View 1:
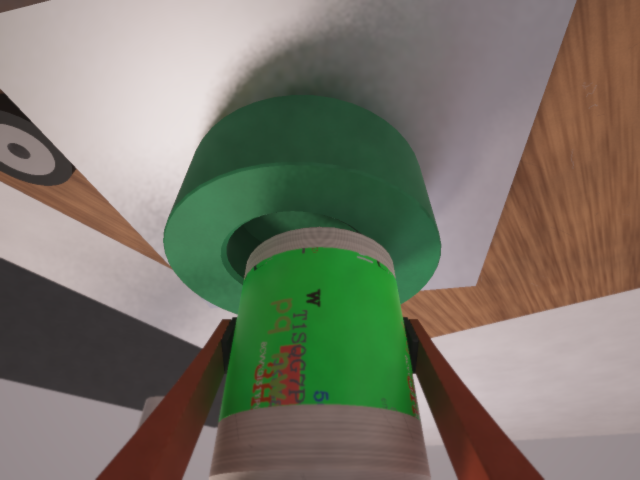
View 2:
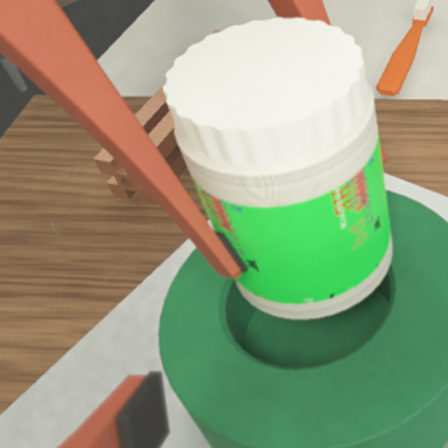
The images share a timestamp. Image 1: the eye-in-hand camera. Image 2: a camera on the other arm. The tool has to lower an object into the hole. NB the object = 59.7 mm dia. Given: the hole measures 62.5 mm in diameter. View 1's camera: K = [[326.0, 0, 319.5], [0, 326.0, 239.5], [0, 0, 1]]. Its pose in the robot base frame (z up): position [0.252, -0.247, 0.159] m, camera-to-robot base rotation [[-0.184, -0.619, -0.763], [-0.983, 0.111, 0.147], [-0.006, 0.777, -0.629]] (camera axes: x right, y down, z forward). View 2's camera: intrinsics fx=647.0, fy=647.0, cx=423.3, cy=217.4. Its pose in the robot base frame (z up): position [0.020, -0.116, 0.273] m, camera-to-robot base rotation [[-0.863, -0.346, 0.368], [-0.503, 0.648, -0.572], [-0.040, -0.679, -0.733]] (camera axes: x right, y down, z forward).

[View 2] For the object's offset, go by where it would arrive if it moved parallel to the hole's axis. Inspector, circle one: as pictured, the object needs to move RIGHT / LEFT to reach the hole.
Left
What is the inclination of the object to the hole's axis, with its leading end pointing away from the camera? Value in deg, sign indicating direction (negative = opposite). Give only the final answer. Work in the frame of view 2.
-1
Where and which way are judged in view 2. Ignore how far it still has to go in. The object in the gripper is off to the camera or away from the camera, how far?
Away from the camera, 9.2 mm.
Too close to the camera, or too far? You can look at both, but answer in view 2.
Too far.
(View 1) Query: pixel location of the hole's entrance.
(298, 263)
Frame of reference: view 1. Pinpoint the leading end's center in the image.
(319, 272)
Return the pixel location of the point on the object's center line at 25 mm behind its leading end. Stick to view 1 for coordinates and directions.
(319, 328)
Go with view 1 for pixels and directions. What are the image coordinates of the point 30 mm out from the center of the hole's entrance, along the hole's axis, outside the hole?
(294, 328)
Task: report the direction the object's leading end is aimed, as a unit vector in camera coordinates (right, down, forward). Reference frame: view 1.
[0.00, -0.77, 0.64]
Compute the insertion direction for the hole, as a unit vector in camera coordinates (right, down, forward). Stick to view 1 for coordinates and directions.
[0.01, -0.78, 0.63]
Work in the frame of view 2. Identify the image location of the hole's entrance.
(307, 291)
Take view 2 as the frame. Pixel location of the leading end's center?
(314, 256)
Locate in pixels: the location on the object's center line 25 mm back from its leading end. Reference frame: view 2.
(302, 210)
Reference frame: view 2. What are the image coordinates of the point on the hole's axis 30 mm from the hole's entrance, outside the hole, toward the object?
(292, 239)
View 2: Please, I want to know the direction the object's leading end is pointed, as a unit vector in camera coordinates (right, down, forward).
[0.05, 0.69, 0.72]
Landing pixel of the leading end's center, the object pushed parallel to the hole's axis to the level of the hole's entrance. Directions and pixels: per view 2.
(317, 269)
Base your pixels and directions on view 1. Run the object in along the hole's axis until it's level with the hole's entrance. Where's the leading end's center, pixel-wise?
(320, 257)
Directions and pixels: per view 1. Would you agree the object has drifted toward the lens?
Yes
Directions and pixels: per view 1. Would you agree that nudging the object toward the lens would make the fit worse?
Yes
